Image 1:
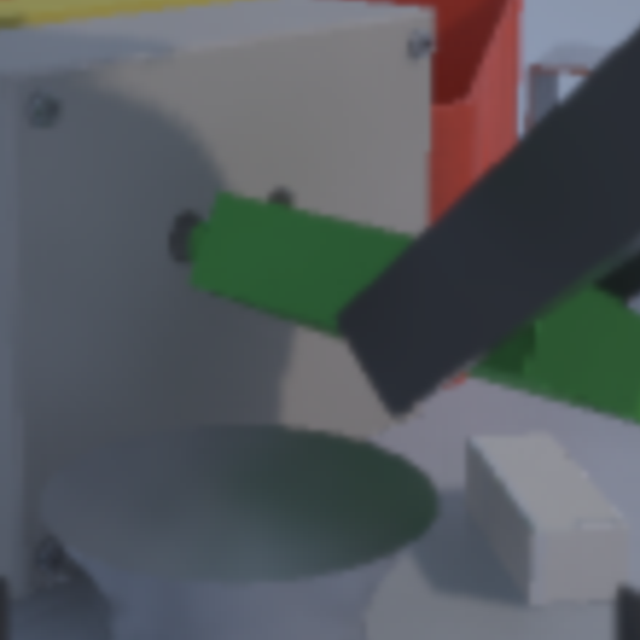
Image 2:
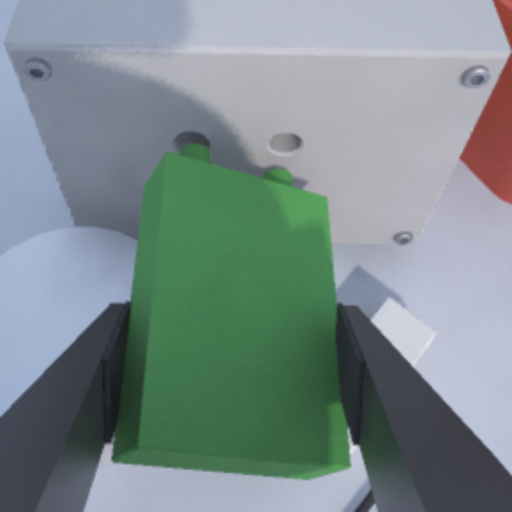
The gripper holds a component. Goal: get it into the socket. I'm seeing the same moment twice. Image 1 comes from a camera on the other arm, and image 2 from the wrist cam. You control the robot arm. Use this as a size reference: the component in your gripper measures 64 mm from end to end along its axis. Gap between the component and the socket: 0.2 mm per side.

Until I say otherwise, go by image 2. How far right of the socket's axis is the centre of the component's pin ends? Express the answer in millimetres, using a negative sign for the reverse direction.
-0.1
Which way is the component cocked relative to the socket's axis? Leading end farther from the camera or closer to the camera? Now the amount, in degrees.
Closer, 1 degree
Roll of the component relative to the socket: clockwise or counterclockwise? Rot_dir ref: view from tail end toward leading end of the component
Clockwise
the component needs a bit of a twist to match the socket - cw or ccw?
ccw
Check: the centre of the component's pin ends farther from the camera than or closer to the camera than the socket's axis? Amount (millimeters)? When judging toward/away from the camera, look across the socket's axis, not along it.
Farther, 5.2 mm
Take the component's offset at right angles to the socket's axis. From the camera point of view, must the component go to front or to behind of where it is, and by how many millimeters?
To front, 5.2 mm
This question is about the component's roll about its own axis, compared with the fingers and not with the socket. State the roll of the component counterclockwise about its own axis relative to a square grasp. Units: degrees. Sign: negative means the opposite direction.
-25
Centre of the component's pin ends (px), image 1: (243, 259)
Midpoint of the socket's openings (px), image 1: (235, 224)
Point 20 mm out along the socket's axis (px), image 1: (337, 246)
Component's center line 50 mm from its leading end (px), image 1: (515, 329)
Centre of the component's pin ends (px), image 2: (237, 163)
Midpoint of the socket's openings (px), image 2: (238, 144)
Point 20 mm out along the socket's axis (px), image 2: (237, 218)
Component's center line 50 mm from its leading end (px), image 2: (234, 381)
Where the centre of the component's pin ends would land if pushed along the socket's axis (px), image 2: (237, 157)
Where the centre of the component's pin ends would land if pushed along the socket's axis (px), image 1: (235, 257)
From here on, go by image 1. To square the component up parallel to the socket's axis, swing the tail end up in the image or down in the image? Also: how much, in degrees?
Up, 1 degree
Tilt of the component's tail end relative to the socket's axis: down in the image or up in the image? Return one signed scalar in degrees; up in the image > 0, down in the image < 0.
-1
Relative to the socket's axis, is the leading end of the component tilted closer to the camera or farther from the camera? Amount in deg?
0 degrees
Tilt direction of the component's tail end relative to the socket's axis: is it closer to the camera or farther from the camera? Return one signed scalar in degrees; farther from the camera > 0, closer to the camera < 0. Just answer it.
0
